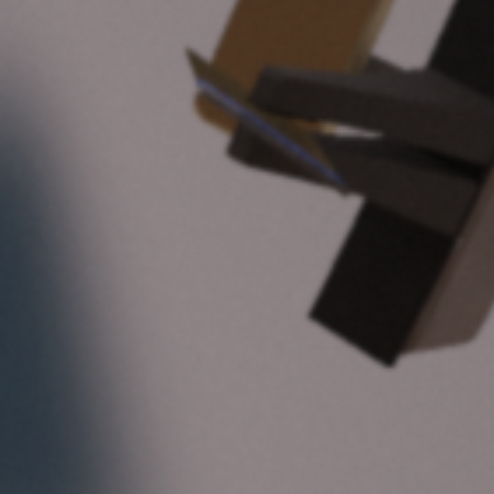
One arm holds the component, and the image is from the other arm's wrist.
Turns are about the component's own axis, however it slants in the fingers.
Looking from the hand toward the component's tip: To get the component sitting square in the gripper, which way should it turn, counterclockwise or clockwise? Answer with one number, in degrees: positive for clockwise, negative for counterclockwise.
11.2
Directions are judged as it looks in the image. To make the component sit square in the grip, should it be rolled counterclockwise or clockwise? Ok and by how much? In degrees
11.2° counterclockwise
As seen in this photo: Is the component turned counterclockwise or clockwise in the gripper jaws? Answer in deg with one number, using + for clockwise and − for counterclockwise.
11.2
